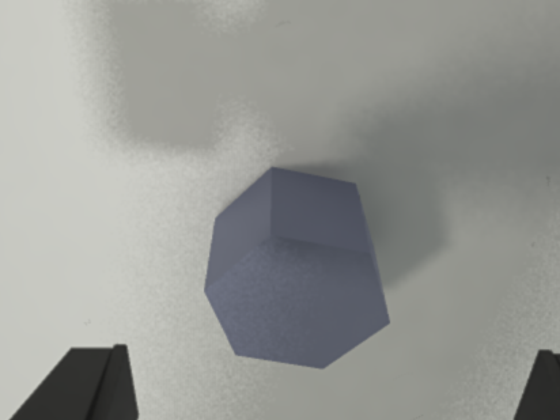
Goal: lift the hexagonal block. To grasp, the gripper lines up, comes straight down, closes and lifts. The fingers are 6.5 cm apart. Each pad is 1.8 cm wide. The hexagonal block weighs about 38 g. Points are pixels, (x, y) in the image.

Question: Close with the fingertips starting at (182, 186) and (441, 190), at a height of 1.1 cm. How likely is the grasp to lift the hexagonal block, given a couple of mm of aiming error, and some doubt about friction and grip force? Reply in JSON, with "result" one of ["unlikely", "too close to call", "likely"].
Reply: {"result": "too close to call"}
